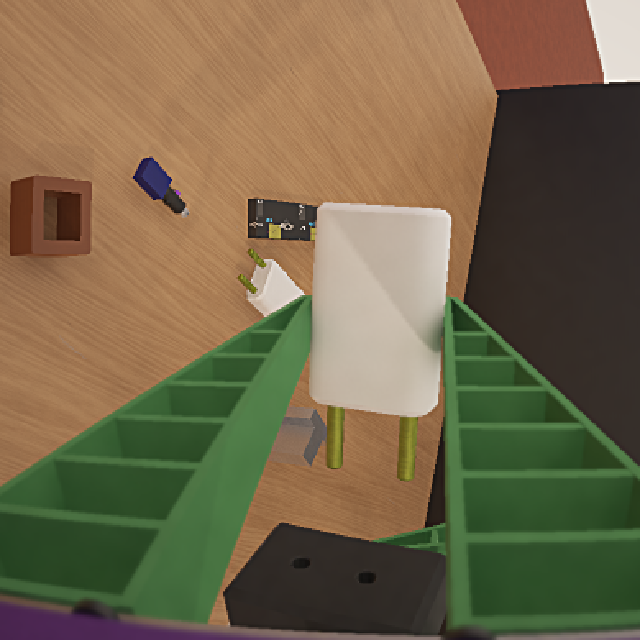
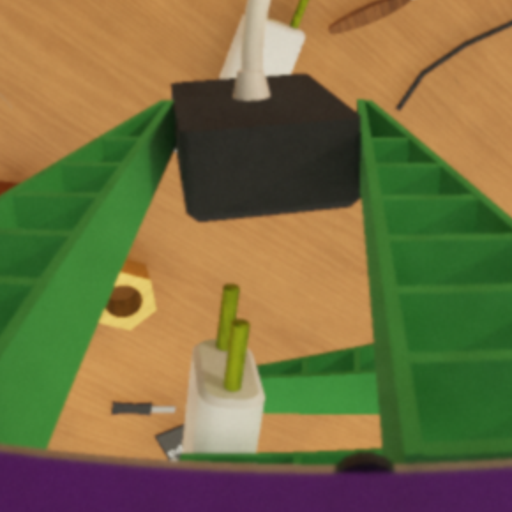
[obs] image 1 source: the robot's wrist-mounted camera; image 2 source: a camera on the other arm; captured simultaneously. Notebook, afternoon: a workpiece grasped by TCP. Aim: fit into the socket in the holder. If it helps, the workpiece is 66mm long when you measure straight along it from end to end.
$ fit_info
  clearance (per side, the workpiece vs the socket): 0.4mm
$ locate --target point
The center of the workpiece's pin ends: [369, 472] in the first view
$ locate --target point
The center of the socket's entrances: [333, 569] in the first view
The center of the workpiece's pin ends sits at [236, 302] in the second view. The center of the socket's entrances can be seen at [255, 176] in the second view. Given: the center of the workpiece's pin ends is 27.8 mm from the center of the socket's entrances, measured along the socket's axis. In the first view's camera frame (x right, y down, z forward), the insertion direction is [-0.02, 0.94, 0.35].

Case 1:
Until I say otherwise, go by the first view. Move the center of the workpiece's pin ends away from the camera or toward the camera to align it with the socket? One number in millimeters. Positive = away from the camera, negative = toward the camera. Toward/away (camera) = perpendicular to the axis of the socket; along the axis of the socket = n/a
-3.4

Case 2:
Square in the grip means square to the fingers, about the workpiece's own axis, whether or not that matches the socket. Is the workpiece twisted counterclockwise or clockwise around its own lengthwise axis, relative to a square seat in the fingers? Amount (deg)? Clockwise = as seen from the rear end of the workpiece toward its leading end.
clockwise, 13.8 degrees

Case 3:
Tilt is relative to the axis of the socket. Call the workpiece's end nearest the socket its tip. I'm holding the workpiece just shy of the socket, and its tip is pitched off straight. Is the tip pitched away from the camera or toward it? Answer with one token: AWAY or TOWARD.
TOWARD

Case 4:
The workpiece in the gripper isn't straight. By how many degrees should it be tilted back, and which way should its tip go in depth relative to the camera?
10.1°, tip away from the camera

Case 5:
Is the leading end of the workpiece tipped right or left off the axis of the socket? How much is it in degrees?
left, 4.6 degrees

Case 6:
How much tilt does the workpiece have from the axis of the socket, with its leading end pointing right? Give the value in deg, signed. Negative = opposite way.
-4.6

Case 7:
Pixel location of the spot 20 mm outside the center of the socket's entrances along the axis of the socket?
[328, 508]

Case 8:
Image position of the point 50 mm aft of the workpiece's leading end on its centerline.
[379, 272]

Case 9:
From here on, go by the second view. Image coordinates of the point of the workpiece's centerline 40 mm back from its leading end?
[218, 438]

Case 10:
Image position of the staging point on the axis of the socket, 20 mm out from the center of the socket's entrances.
[259, 254]

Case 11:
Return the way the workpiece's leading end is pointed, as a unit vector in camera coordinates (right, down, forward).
[0.16, -0.96, -0.21]

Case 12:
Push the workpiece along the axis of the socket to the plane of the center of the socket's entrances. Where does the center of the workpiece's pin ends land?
[228, 191]

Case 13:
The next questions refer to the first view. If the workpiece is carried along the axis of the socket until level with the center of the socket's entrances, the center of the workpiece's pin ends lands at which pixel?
[372, 559]
